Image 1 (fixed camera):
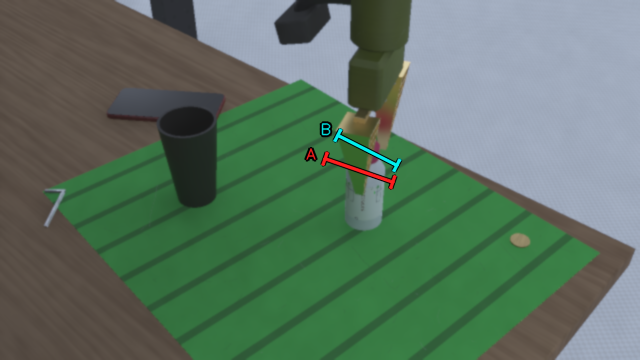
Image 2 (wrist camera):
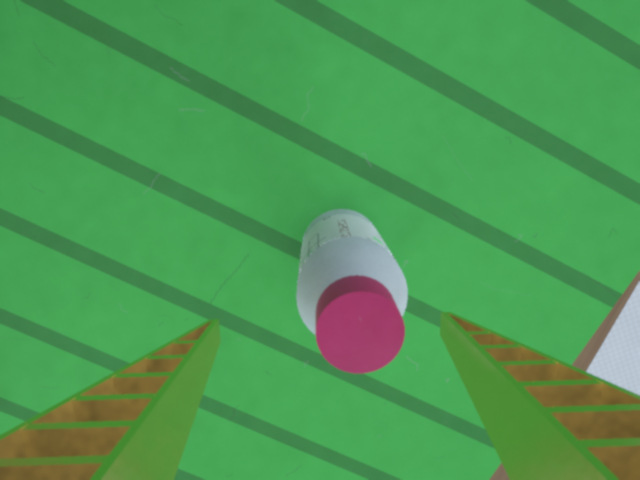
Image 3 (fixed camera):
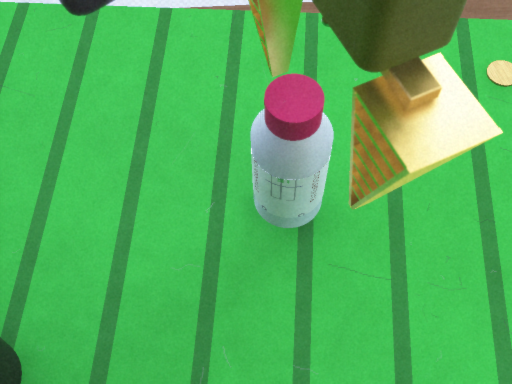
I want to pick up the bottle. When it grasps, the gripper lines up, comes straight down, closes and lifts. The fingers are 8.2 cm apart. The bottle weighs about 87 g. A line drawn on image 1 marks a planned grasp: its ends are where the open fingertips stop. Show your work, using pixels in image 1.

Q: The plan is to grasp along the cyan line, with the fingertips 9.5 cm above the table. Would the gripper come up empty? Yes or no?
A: Open fingertips: (337, 135) and (396, 165)
Way in: clear.
The fingers overlap it by 0.8 cm from their tips.
Width at the pads: 2.7 cm
Once gripped, the pads press on it head-on.
Weight: about 87 g
Center of mass: (364, 187), 0.2 cm horizontally from the middle of where it's gripped
The pads can hold that.
Answer: No
